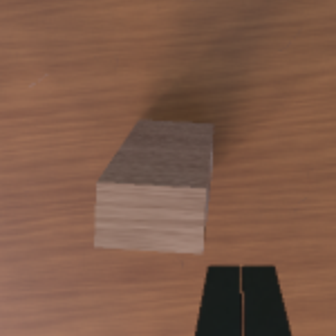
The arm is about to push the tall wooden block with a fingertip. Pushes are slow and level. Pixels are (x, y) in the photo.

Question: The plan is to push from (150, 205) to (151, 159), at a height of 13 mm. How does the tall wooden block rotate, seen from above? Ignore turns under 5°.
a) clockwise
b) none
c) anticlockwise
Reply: a
